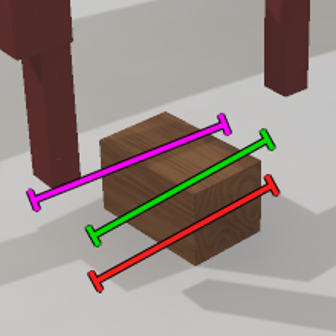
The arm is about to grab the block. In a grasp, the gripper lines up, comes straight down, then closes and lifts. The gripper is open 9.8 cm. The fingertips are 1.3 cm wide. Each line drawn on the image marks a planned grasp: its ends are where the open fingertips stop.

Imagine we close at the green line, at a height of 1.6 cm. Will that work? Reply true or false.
true
